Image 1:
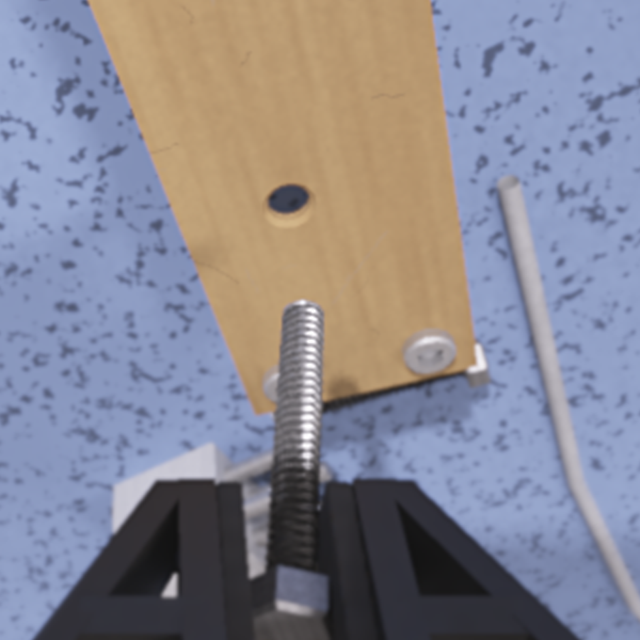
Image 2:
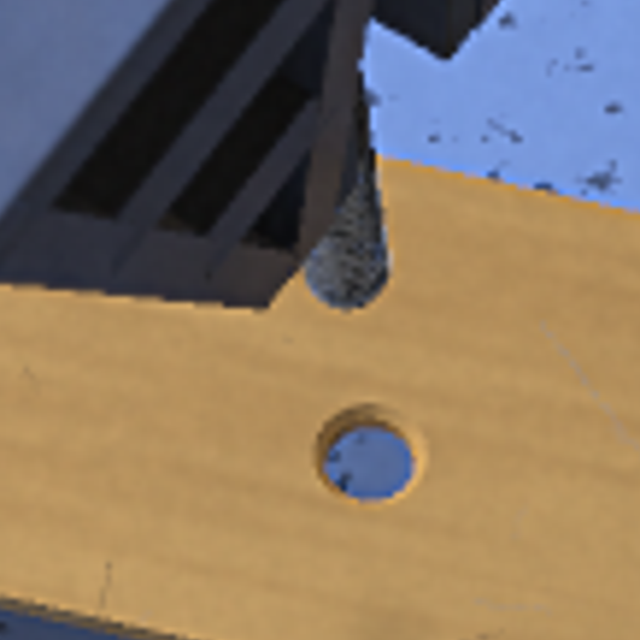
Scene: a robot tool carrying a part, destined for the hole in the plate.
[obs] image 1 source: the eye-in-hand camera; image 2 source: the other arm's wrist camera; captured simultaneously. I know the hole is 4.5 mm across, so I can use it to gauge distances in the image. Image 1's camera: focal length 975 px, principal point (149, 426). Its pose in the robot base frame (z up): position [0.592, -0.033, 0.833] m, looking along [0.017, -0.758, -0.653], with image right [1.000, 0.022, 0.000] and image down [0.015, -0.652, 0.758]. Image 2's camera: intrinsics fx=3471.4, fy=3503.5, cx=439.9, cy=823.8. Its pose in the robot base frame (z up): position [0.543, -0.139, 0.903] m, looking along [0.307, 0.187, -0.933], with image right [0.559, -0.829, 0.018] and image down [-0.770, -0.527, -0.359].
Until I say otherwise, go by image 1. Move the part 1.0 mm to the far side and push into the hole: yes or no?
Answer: No. Tilt the part's tail end 8 degrees right, pivoting on its tip. Then make that move, and push it straight in.

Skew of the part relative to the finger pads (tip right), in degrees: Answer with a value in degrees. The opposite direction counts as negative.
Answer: 8
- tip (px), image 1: (303, 314)
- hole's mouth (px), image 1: (289, 206)
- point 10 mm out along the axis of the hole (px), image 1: (298, 268)
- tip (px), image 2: (347, 271)
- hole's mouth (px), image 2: (370, 454)
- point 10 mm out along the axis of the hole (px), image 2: (370, 356)
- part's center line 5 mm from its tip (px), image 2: (339, 225)
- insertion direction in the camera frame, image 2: [-0.02, 0.36, 0.93]
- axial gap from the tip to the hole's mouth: 17.6 mm
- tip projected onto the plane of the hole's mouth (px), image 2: (350, 452)
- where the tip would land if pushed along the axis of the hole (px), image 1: (285, 198)

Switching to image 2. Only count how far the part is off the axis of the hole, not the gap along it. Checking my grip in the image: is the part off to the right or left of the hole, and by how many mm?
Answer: Left, 1.0 mm

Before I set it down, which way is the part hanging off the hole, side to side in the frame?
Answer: Left
